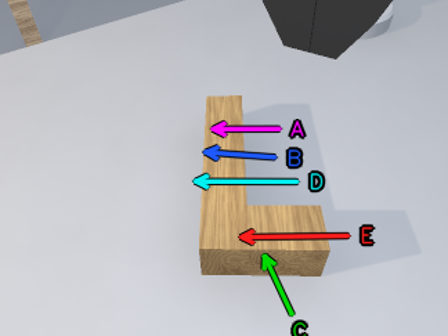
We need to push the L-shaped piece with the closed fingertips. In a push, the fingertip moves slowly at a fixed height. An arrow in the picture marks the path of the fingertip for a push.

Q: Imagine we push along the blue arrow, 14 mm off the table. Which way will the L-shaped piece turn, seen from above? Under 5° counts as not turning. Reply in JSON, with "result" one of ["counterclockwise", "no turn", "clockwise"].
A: {"result": "counterclockwise"}
